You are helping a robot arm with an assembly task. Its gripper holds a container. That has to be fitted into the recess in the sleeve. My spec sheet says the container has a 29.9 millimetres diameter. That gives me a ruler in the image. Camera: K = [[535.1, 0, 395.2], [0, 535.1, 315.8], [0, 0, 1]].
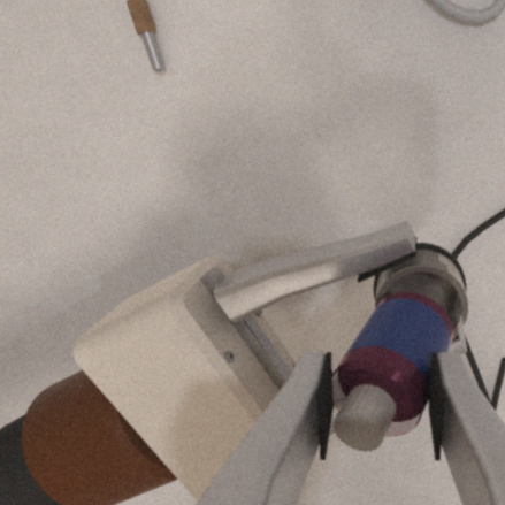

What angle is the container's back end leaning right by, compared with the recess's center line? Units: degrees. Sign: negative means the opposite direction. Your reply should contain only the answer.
-18.2
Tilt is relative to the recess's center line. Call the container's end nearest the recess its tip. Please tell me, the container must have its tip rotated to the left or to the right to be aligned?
To the left.
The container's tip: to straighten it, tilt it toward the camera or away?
Away, by 7.1°.
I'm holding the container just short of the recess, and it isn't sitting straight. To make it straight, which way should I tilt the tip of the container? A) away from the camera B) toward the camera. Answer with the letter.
A
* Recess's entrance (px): [421, 309]
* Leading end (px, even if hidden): [414, 325]
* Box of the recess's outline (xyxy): [381, 272, 461, 345]
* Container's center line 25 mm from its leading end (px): [392, 366]
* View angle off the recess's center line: 24.1 degrees
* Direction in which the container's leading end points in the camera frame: [0.31, -0.52, 0.79]
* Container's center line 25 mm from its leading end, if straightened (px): [415, 359]
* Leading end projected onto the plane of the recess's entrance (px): [413, 310]
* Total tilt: 19.5 degrees
